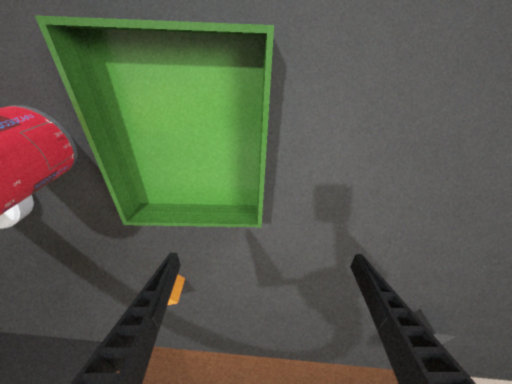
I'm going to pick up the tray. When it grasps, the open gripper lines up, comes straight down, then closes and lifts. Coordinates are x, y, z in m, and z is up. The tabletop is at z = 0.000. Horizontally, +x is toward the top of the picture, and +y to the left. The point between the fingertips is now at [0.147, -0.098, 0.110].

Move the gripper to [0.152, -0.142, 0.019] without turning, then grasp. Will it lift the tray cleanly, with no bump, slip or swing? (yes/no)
yes

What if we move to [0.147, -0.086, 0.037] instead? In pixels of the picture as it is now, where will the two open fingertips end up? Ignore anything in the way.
[189, 192] and [308, 194]

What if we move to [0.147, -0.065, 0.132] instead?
[104, 293] and [306, 293]

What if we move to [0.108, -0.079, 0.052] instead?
[185, 235] and [299, 236]

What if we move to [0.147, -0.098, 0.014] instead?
[207, 179] and [315, 180]
